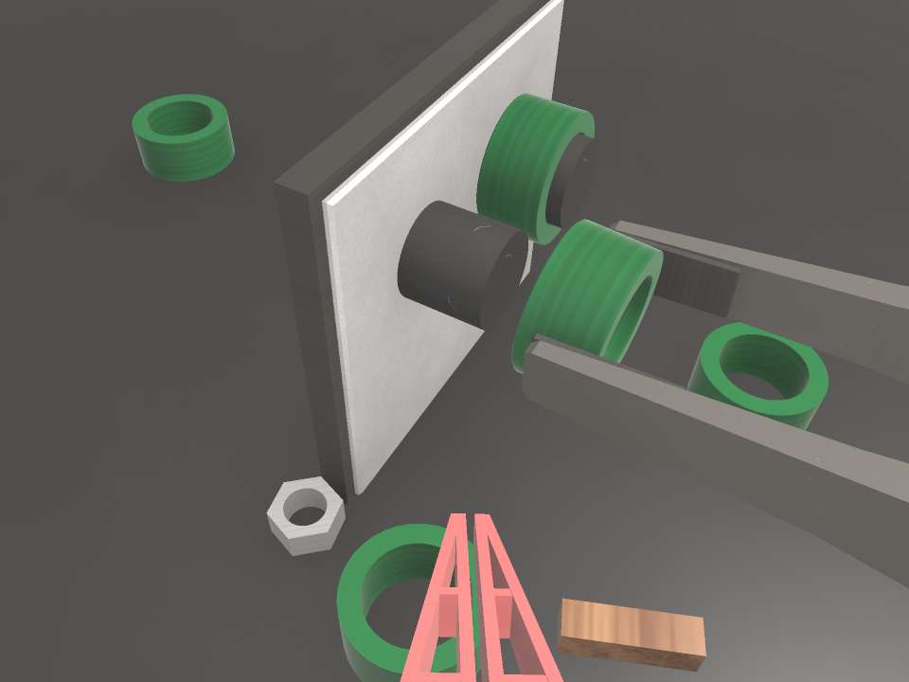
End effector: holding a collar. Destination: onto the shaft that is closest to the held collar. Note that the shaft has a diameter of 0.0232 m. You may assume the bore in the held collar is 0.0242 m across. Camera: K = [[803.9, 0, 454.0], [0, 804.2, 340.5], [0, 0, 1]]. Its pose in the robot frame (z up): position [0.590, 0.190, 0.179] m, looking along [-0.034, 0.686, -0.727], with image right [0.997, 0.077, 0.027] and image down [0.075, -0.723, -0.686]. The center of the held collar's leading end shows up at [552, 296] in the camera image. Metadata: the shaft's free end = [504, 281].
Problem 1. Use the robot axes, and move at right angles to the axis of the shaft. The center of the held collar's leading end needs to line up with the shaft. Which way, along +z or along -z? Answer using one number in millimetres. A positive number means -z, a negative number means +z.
3.8

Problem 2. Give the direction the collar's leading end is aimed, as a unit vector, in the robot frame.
[-0.89, 0.46, 0.04]

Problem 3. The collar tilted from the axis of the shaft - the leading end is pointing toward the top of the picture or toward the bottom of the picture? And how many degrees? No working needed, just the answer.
up, 3°

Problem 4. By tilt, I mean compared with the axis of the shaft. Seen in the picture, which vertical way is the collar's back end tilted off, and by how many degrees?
Down, 3°

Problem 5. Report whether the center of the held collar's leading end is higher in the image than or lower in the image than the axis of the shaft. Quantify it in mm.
higher, 0.7 mm

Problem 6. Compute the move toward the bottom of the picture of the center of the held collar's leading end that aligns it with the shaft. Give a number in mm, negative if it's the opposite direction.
0.7

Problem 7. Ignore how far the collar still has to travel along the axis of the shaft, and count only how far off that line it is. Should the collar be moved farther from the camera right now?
Yes

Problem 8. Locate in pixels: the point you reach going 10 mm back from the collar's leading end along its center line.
[595, 316]

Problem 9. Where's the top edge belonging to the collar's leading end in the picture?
[587, 220]

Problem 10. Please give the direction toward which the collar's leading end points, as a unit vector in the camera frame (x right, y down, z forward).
[-0.85, -0.43, 0.32]

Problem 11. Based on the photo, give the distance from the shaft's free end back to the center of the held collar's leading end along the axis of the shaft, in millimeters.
12.1 mm

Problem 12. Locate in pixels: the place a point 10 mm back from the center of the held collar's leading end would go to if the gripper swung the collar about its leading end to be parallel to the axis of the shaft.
[596, 313]

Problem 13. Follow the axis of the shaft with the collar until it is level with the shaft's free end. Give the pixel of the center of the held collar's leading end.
[500, 276]
